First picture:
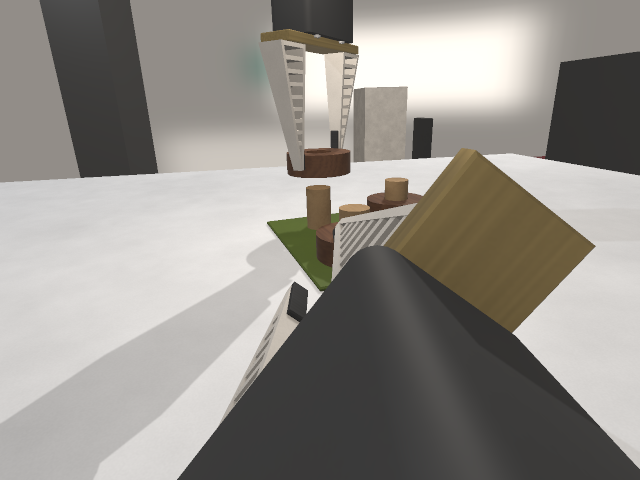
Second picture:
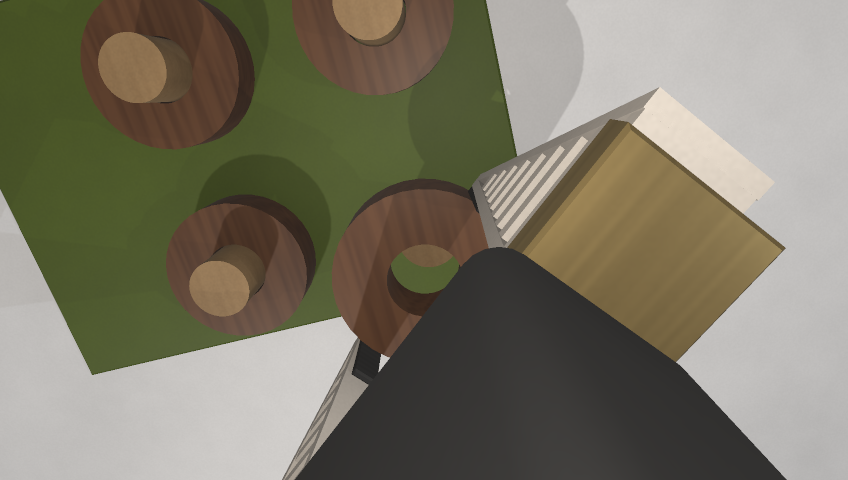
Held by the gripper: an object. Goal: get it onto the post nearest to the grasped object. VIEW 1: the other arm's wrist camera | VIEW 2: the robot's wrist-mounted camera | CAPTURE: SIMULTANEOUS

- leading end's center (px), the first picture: [318, 172]
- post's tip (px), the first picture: [318, 187]
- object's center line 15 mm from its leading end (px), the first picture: [318, 152]
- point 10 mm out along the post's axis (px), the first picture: [317, 174]
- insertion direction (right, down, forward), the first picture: [0.03, 0.94, 0.33]
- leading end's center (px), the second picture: [425, 261]
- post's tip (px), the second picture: [428, 238]
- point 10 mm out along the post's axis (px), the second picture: [429, 247]
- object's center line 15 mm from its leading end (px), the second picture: [425, 279]
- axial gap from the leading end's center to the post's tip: 11 mm
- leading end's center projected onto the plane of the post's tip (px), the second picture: [424, 250]
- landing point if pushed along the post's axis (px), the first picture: [319, 186]
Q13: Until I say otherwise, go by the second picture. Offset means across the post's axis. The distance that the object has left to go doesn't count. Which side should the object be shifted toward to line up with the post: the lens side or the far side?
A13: the lens side
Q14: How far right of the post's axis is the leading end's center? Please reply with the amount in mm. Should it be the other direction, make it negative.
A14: -1
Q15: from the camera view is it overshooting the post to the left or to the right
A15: to the left
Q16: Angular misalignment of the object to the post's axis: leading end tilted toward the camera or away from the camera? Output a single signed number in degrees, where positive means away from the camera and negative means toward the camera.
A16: 0
